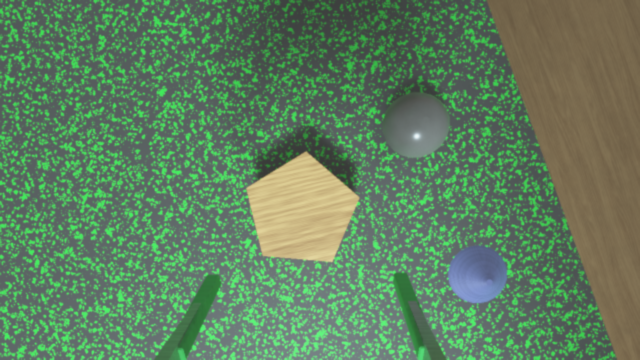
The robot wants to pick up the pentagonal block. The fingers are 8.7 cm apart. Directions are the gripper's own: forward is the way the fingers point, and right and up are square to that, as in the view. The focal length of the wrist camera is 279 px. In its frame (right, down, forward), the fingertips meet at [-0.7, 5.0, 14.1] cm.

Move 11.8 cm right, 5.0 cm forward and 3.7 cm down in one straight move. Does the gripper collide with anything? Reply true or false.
false

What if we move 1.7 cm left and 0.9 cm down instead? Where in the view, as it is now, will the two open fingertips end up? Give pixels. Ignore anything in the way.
[190, 292] and [357, 291]

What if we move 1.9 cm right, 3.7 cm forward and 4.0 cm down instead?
[275, 288] and [403, 286]

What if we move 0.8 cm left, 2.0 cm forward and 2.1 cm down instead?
[223, 284] and [369, 282]

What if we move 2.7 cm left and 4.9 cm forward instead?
[205, 228] and [334, 226]
